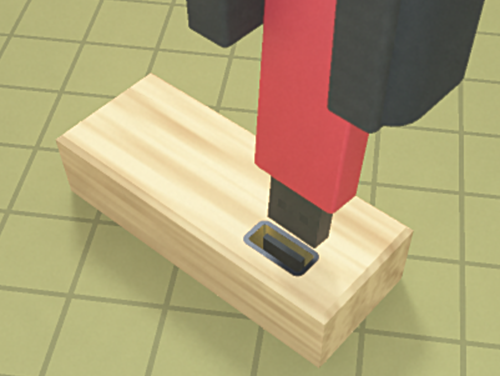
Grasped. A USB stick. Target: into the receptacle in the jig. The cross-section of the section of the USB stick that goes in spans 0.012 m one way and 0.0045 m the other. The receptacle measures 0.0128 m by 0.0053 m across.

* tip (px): (297, 227)
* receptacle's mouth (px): (280, 247)
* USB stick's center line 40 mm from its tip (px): (323, 40)
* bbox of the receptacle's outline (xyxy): [247, 223, 315, 273]
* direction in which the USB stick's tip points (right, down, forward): [-0.08, 0.62, 0.78]
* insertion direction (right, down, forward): [-0.01, 0.57, 0.82]
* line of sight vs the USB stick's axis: 44°
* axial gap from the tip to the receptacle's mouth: 4.6 mm
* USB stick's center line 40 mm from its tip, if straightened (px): (307, 51)
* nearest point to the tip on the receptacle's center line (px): (281, 232)
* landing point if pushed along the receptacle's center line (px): (296, 242)
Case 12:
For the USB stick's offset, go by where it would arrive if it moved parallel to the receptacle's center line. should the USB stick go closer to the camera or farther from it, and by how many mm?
closer to the camera, 1.4 mm
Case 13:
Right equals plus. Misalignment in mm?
3.1 mm
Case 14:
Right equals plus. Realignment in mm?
-3.1 mm
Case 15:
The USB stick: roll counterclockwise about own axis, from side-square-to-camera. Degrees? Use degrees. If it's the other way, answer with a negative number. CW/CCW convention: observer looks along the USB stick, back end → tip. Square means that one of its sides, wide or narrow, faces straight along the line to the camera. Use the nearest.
-34
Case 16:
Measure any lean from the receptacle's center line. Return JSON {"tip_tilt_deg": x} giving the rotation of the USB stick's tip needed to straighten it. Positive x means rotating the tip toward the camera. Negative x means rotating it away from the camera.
{"tip_tilt_deg": -4}
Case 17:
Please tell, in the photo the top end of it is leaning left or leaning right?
right
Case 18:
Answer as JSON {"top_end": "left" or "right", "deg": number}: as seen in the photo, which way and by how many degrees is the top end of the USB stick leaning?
{"top_end": "right", "deg": 3}
